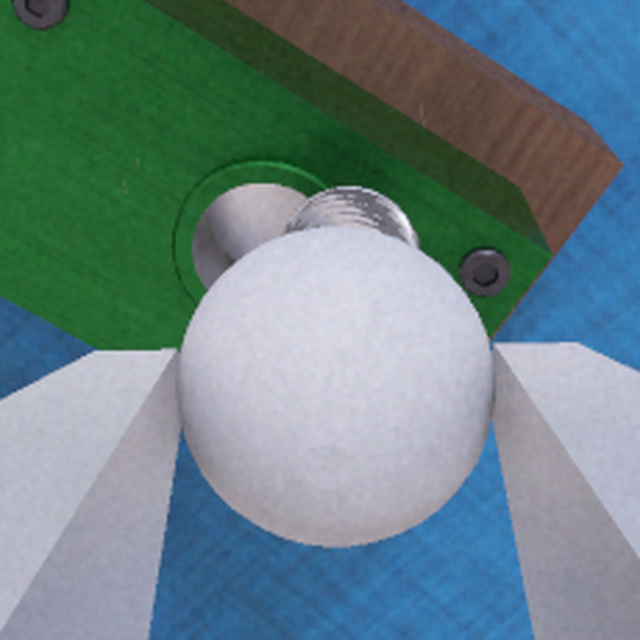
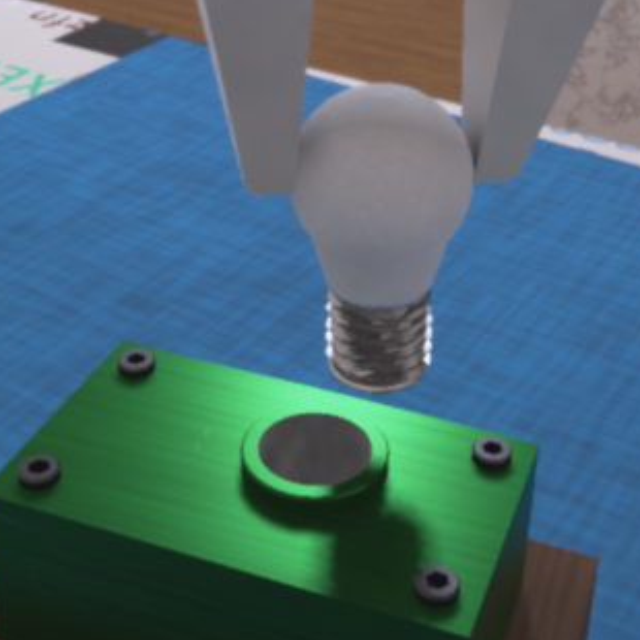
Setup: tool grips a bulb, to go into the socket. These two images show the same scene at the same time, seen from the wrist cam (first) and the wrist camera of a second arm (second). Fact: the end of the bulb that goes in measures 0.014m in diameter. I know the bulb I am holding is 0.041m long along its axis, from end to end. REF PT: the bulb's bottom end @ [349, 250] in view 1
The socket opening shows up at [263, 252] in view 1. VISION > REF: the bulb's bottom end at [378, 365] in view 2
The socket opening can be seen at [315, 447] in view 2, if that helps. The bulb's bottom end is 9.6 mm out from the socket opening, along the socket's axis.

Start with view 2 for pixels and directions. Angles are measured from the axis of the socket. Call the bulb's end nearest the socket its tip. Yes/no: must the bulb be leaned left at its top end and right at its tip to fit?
no

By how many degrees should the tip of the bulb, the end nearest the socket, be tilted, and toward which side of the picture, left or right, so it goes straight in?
2° to the left

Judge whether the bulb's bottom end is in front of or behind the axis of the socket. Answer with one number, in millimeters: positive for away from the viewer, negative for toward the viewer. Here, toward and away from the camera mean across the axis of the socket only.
6

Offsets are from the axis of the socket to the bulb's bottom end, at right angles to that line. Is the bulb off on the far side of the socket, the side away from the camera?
Yes
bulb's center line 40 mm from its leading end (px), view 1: [327, 462]
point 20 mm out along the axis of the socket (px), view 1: [247, 327]
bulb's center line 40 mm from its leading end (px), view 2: [381, 95]
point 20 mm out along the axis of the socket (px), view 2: [318, 322]
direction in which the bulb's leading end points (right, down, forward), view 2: [-0.01, 0.91, 0.42]
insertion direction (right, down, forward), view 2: [-0.04, 0.91, 0.42]
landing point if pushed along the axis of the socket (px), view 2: [375, 423]
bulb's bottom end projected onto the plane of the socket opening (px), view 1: [349, 219]

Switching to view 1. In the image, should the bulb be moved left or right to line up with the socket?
Left

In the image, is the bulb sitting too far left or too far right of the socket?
Right
